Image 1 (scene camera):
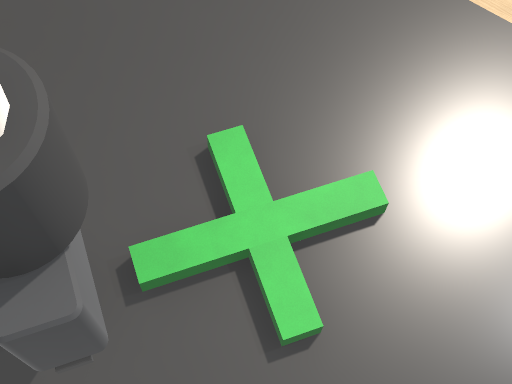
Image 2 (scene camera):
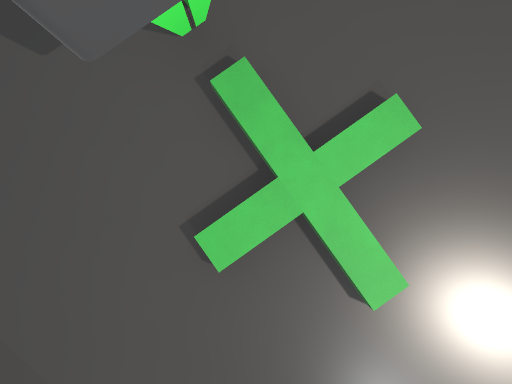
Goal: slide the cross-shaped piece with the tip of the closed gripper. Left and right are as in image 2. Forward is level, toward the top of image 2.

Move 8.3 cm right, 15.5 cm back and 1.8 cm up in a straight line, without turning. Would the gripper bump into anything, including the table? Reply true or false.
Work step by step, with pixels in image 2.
Path of the gripper's tip: [191, 25] to [335, 288]
Height above the table: 0.5 cm to 2.3 cm
After 3.6 cm, a finger hits the cross-shaped piece at [209, 81].
Answer: true
